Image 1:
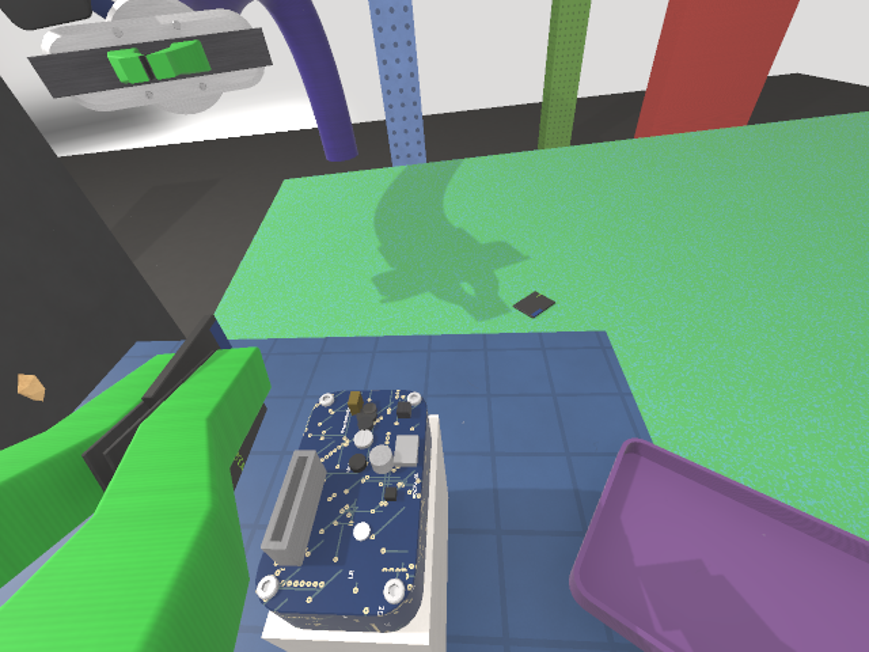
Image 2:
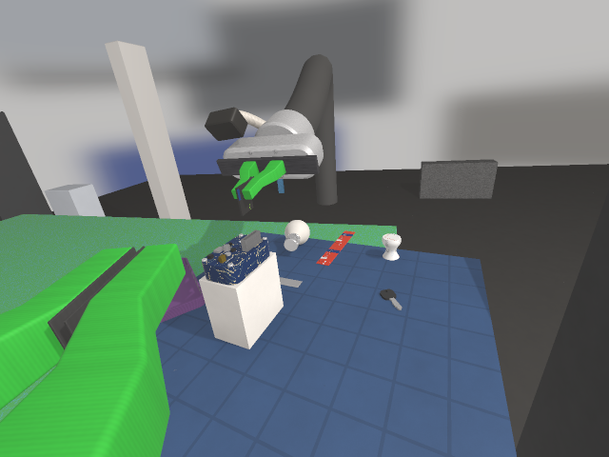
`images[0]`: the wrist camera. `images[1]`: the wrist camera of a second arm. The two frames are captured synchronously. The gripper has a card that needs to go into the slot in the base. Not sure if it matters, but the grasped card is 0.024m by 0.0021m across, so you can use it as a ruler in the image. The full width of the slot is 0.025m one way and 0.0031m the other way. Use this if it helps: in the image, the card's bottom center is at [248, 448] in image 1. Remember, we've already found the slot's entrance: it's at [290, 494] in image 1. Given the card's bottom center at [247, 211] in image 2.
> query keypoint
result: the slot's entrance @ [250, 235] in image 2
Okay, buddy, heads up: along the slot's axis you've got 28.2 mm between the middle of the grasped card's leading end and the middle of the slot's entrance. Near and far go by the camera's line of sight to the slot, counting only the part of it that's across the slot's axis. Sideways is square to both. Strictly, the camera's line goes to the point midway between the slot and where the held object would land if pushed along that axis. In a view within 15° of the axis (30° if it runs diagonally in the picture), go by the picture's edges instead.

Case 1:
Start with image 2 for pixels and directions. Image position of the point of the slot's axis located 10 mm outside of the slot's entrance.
[249, 227]
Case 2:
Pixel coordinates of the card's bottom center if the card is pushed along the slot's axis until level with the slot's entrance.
[251, 234]
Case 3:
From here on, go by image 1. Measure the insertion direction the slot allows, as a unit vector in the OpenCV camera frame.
[0.08, 0.74, 0.66]
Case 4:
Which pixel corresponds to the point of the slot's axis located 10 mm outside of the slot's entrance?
[278, 478]
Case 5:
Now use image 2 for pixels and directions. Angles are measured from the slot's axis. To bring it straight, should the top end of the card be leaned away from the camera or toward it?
Lean it 4 degrees away from the camera.
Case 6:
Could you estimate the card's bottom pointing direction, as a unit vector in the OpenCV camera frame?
[0.09, 0.88, 0.46]
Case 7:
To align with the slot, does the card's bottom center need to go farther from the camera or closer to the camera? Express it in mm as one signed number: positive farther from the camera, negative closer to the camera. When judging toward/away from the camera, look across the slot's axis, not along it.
-1
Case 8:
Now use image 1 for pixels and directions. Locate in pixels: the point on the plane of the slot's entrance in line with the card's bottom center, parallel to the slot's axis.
[286, 499]
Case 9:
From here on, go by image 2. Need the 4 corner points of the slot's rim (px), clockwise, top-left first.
[242, 239], [255, 230], [257, 230], [245, 239]
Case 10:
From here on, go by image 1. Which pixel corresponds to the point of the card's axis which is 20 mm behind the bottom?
[210, 392]
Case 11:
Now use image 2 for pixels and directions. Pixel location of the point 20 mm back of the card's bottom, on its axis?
[244, 195]
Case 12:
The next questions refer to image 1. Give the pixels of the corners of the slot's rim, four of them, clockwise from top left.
[298, 455], [308, 455], [281, 540], [269, 540]
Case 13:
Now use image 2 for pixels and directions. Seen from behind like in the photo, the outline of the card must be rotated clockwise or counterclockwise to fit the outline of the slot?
clockwise
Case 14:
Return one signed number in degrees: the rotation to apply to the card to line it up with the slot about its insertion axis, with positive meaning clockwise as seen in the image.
5
